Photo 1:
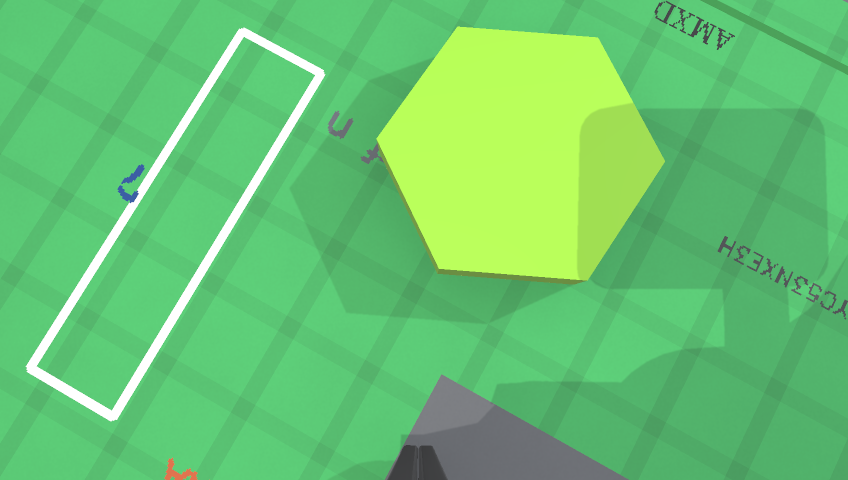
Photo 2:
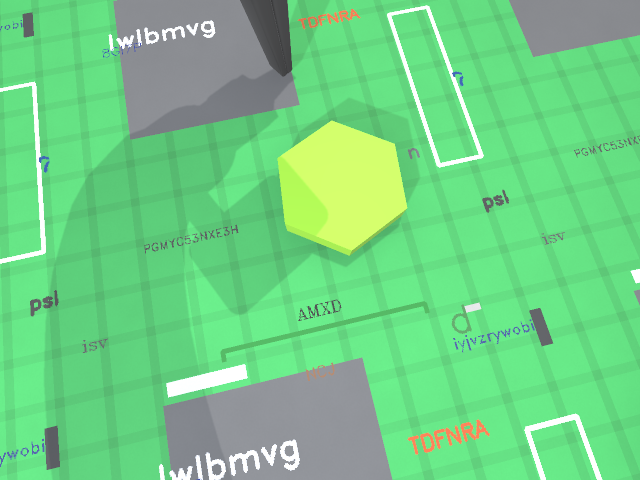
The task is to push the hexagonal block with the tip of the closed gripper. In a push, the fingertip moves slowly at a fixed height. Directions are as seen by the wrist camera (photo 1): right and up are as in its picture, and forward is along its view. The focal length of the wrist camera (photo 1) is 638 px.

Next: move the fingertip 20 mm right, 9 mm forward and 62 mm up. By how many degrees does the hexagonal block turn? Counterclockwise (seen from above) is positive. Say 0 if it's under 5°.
0
